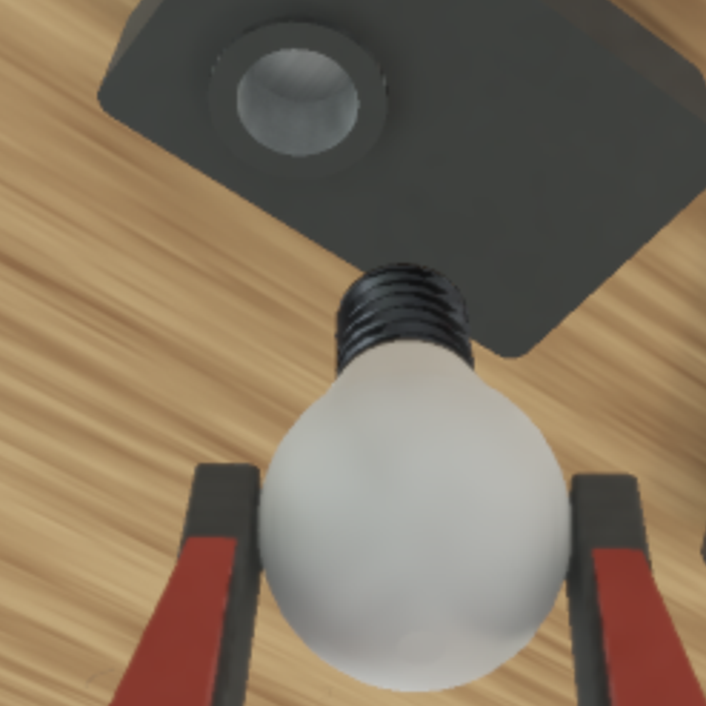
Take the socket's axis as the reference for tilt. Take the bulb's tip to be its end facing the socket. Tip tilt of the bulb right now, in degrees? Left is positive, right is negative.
+2°
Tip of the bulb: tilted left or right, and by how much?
Left by 2°
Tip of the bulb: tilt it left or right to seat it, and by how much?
Right by 2°
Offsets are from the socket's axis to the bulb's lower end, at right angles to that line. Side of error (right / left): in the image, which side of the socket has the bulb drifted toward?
Right
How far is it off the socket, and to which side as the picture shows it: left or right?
16.2 mm to the right
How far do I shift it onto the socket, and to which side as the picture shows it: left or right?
16.2 mm to the left
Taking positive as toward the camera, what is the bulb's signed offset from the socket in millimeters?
-6.1 mm
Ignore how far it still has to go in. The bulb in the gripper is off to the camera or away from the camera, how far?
Away from the camera, 6.1 mm.
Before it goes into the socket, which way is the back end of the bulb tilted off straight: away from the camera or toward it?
The back end is tilted 4° toward the camera.
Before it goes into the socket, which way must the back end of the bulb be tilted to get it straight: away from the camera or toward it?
The back end must be tilted 4° away from the camera.
